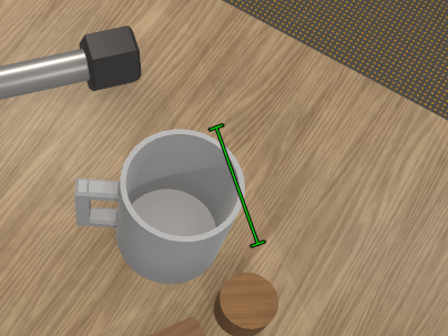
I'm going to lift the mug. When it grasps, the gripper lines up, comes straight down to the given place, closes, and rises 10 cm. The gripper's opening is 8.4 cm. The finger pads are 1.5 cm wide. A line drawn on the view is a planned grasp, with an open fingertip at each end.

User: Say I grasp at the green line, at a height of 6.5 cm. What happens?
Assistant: A finger catches its edge, and pushes it aside.
